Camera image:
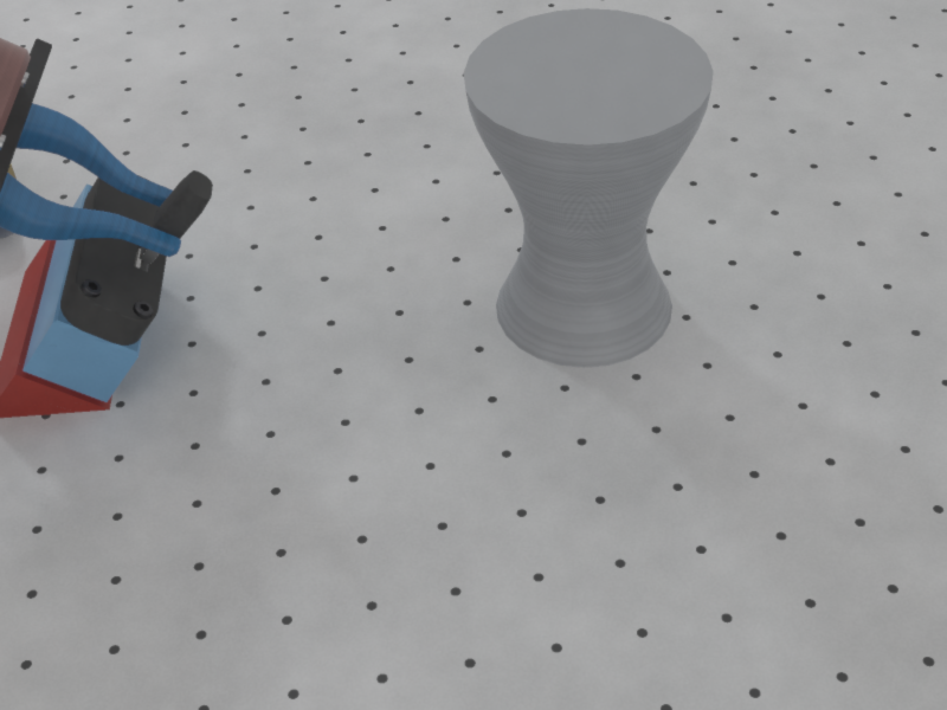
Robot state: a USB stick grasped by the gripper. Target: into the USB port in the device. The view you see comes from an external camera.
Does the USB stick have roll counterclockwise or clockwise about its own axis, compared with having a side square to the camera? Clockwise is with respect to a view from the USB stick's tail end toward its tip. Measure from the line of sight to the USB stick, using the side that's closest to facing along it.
Counterclockwise
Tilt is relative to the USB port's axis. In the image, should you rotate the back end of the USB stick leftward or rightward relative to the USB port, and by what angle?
Leftward, 5.0°
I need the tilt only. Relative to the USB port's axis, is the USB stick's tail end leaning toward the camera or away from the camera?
Away
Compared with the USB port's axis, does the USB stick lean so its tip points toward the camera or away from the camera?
Toward
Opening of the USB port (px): (142,257)
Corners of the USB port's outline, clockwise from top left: (138,243), (151,249), (147,272), (134,266)
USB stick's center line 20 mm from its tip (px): (178,212)
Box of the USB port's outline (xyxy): [134, 243, 151, 272]
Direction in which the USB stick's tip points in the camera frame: [-0.64, 0.61, 0.47]
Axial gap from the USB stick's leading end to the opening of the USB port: 4.5 mm
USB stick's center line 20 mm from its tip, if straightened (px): (172,211)
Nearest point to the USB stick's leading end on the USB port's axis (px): (148,248)
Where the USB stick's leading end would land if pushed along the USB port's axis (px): (140,260)
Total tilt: 6.2°
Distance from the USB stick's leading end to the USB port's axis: 1.8 mm
